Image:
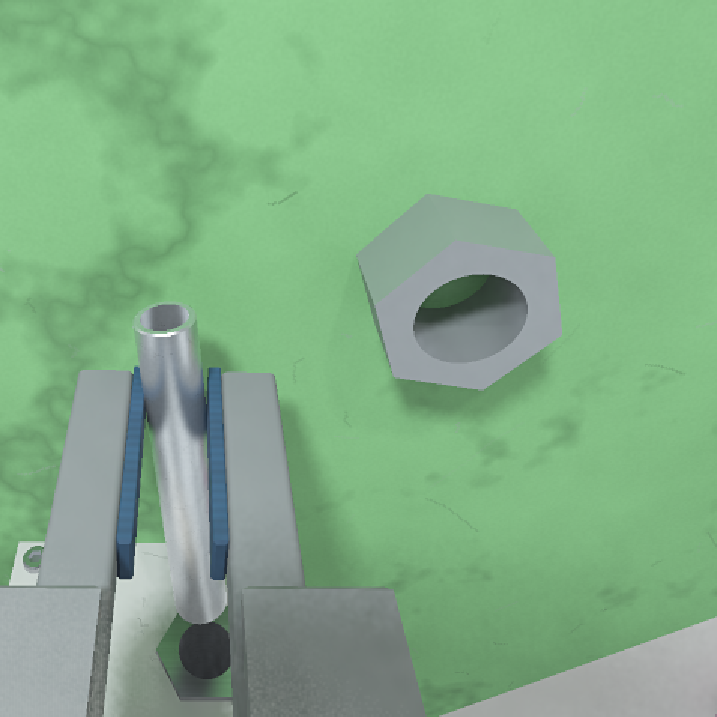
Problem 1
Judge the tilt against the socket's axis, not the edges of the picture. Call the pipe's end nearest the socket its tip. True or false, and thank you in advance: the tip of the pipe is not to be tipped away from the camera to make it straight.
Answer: False
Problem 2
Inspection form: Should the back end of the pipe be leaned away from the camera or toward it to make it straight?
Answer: The back end should be leaned 6° toward the camera.
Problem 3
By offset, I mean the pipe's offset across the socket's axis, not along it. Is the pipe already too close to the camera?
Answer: No
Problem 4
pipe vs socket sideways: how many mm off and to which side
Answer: 2 mm, left
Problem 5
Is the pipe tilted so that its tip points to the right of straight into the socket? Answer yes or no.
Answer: yes
